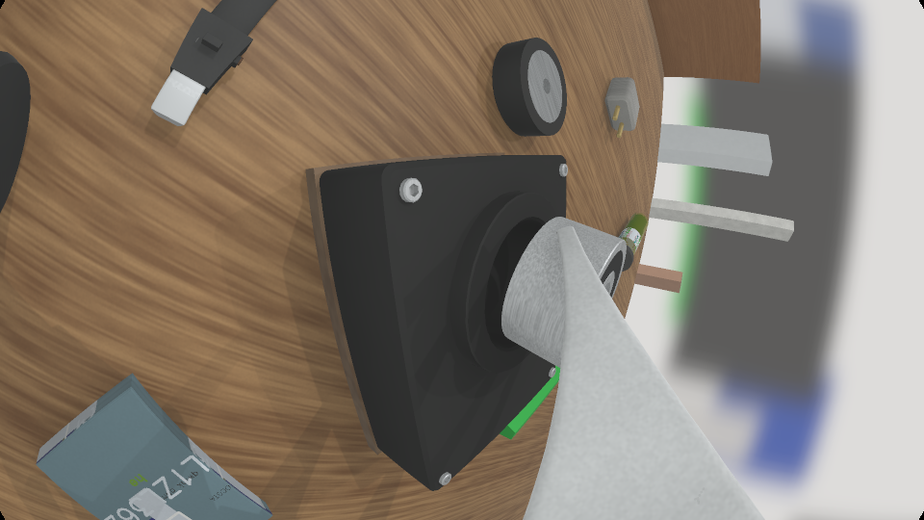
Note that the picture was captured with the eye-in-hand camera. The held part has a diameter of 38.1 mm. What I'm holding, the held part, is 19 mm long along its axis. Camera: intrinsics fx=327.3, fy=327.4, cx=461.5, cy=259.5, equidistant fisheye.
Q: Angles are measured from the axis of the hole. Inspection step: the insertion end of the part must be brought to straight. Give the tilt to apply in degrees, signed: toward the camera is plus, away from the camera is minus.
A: -4.7°

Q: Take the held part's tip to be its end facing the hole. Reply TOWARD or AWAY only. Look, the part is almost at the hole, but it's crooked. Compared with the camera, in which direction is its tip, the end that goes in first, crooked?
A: TOWARD

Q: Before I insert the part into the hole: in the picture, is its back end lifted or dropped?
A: Dropped
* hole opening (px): [526, 285]
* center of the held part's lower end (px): [540, 280]
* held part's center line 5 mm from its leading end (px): [555, 287]
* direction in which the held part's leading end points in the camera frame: [-0.74, -0.36, 0.56]
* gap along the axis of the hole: 4.1 mm
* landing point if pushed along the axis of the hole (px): [528, 277]
